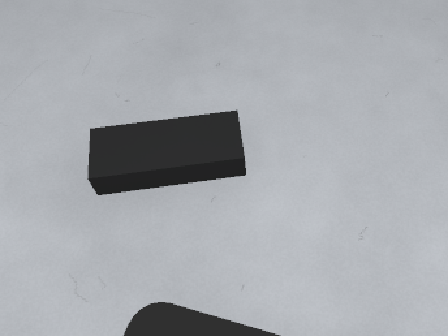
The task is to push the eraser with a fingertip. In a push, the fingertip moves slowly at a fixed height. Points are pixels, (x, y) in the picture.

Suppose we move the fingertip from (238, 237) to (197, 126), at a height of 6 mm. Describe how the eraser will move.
It slides, and turns counterclockwise by about 45° (seen from above).
